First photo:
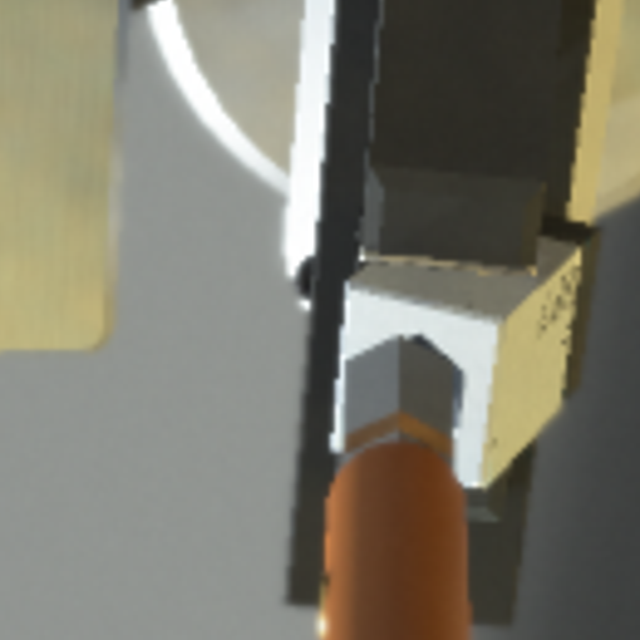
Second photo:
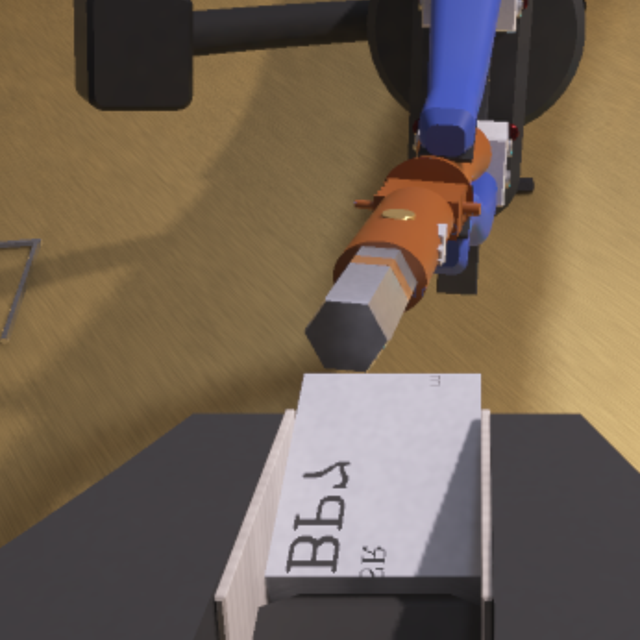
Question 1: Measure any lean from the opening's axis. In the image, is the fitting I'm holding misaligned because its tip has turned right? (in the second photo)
No

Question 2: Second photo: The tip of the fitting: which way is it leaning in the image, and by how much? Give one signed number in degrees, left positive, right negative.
9°

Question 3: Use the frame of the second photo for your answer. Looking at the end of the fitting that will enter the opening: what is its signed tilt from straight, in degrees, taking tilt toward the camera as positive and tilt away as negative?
22°

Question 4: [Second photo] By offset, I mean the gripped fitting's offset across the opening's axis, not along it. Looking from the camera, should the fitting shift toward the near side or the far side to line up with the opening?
Near side

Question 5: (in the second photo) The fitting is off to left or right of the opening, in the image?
Left

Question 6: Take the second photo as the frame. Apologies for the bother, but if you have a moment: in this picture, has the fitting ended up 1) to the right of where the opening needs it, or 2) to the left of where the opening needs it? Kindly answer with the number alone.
2
